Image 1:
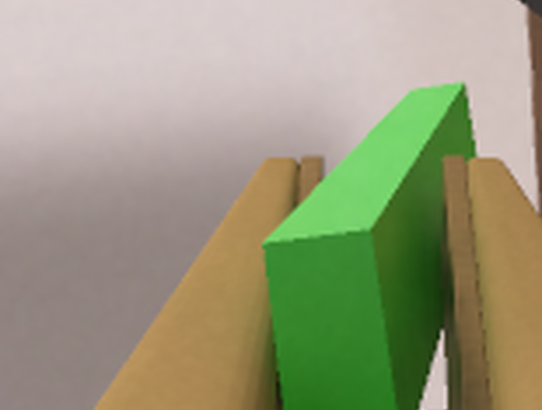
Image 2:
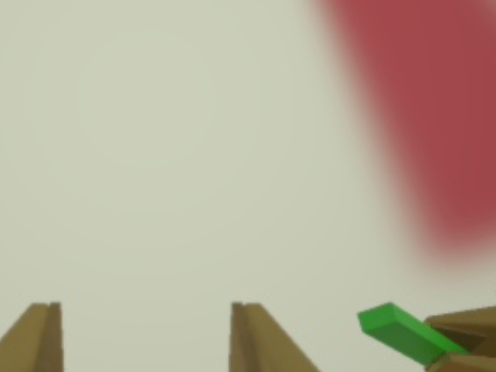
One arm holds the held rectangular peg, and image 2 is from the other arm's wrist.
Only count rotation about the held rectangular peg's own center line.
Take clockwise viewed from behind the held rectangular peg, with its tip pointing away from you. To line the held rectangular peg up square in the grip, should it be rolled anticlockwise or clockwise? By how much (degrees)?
9° clockwise
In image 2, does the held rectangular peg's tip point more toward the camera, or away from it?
toward
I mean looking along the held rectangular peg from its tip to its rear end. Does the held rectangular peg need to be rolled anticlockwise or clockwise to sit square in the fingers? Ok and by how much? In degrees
9° anticlockwise
